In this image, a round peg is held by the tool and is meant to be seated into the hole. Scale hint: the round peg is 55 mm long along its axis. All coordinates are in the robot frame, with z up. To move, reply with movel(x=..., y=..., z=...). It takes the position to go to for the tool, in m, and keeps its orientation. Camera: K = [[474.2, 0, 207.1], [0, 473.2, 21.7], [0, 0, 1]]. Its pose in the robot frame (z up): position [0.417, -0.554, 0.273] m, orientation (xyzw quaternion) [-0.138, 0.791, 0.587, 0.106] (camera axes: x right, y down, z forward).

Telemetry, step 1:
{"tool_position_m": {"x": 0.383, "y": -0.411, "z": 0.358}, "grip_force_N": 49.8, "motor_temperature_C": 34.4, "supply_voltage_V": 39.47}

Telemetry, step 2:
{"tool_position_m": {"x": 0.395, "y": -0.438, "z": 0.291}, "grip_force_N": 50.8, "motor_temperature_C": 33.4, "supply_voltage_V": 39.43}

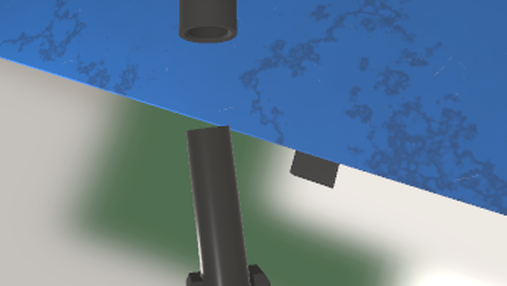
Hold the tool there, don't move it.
movel(x=0.395, y=-0.438, z=0.291)
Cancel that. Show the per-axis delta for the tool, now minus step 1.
{"x": 0.012, "y": -0.027, "z": -0.067}
